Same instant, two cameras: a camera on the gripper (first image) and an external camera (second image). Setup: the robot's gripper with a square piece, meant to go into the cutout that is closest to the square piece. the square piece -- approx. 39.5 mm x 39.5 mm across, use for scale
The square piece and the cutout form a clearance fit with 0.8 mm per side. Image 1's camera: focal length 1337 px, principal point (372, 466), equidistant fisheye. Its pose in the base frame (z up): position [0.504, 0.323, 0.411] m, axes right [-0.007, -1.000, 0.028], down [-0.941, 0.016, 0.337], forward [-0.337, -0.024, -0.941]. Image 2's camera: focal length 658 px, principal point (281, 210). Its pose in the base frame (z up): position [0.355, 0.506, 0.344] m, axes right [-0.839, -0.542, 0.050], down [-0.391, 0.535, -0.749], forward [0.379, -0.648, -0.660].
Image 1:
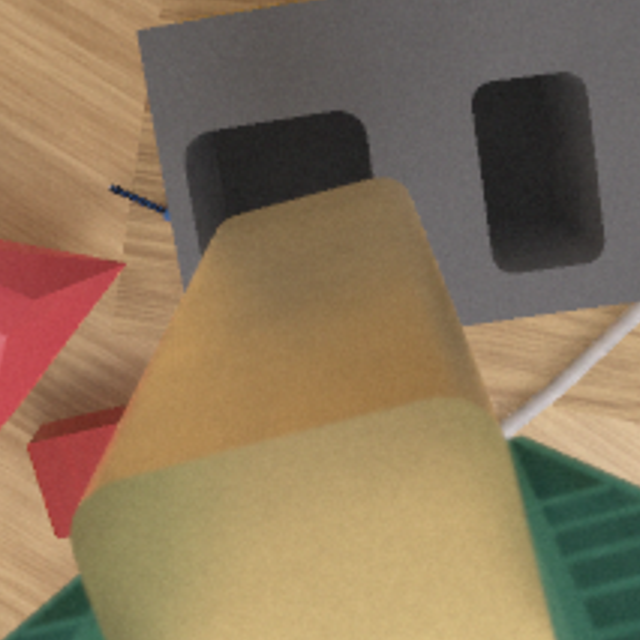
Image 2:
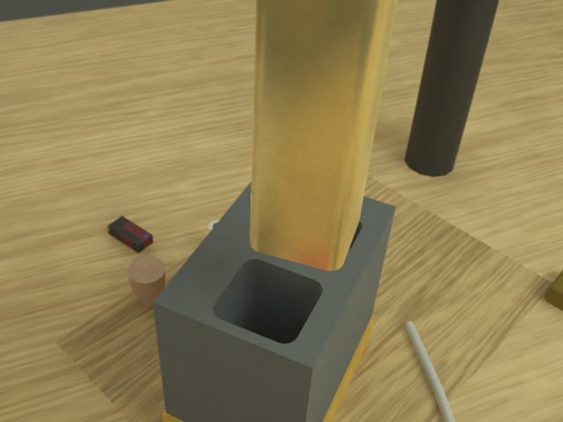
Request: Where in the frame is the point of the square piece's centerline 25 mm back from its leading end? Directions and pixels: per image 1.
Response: (331, 322)

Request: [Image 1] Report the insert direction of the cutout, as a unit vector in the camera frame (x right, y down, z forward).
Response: [-0.03, -0.34, 0.94]

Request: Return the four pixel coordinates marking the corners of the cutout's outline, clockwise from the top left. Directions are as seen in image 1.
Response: (179, 136), (363, 106), (390, 285), (211, 313)

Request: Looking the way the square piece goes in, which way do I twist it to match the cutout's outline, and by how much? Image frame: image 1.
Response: Clockwise, 6°

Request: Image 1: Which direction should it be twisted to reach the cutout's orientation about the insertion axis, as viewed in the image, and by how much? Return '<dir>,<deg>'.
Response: clockwise,6

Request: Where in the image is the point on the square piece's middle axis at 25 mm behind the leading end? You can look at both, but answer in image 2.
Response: (310, 183)

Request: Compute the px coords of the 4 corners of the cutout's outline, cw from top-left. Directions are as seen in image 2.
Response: (249, 255), (327, 284), (291, 348), (207, 313)

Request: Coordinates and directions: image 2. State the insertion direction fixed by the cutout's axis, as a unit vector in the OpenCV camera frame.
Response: [-0.05, 0.75, 0.66]

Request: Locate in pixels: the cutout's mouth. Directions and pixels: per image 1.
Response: (285, 210)

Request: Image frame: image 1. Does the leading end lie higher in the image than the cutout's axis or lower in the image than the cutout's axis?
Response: lower

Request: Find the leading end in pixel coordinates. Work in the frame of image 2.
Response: (306, 229)

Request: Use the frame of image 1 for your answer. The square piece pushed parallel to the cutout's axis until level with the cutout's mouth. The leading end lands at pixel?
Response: (331, 254)

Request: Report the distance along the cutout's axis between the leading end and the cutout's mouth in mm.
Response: 41.2 mm

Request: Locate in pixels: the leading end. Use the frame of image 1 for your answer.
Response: (331, 293)

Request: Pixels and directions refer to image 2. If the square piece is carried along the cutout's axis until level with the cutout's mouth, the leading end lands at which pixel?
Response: (299, 294)

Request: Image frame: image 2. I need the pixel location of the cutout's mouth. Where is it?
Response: (268, 298)

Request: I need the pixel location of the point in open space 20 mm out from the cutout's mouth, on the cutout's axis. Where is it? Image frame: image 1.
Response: (282, 225)

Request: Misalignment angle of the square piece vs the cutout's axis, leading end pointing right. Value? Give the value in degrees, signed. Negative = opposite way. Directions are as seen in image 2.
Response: 0

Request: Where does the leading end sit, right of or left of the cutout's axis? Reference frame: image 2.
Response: right

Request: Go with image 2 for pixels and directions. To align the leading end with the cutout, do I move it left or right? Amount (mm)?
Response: 13.9 mm left
